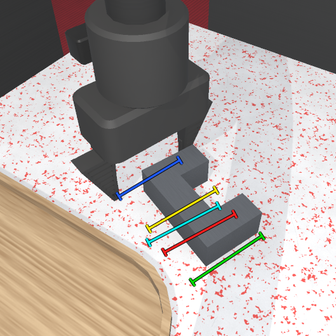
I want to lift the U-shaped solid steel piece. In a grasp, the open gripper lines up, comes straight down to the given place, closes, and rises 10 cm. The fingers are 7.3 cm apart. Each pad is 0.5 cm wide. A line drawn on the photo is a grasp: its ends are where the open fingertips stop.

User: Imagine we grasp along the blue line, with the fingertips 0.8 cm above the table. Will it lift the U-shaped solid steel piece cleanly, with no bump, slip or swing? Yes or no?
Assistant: No
